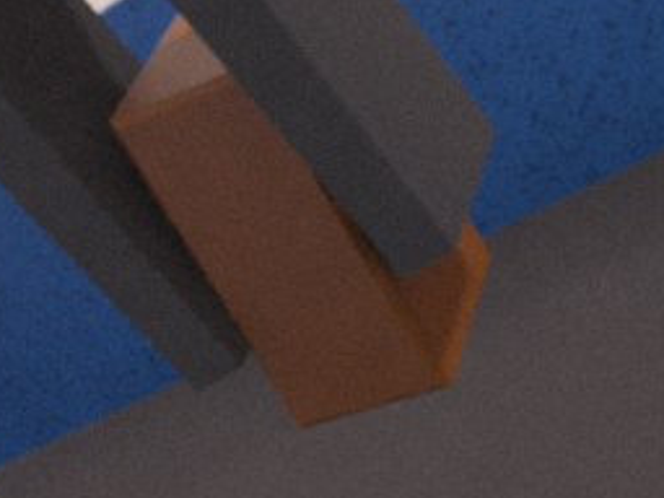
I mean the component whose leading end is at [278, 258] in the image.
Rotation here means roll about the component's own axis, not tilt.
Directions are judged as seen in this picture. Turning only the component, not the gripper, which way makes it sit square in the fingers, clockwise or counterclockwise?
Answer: Counterclockwise

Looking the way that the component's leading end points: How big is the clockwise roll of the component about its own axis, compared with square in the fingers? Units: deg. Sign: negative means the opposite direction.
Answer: -11

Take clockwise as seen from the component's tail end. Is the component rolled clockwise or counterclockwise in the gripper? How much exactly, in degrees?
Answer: 11° counterclockwise
